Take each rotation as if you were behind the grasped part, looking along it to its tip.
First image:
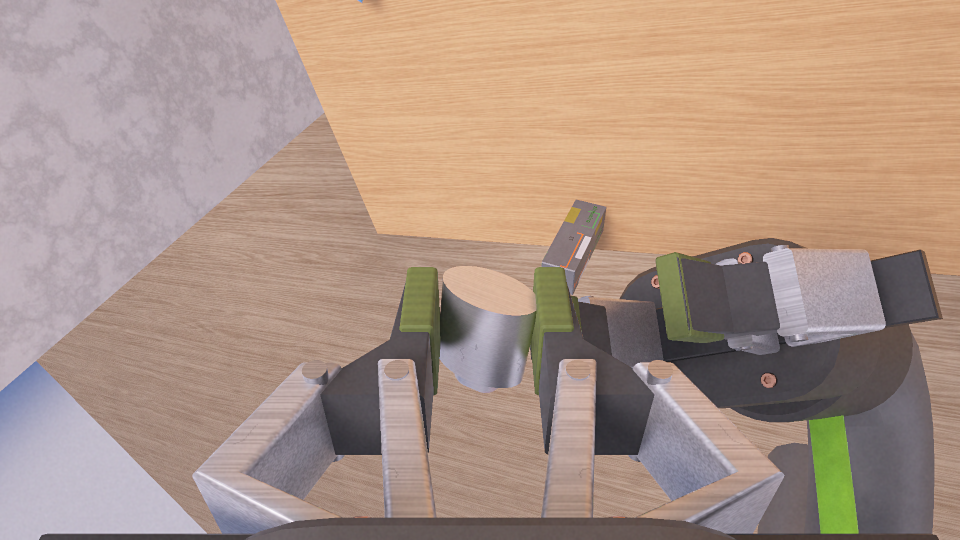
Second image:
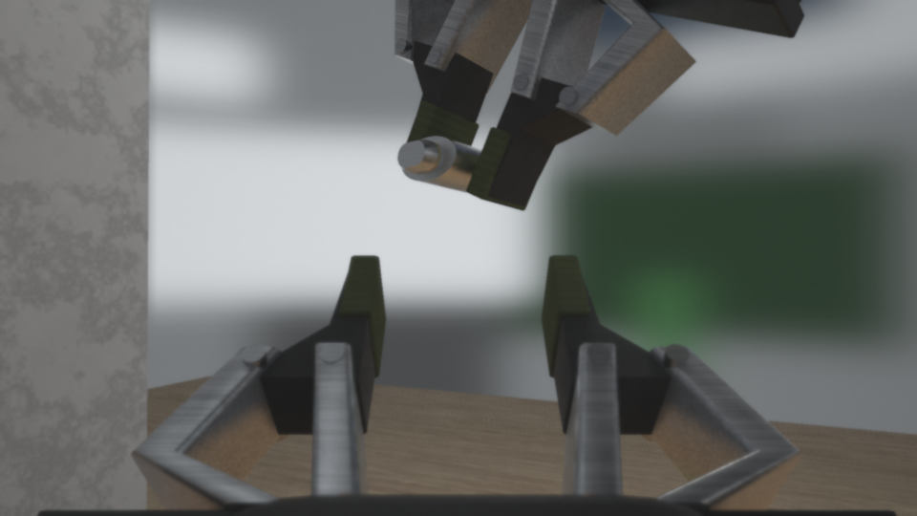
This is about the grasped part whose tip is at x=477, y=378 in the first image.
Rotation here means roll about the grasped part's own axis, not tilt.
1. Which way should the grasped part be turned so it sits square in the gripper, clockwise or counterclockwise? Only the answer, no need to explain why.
Counterclockwise
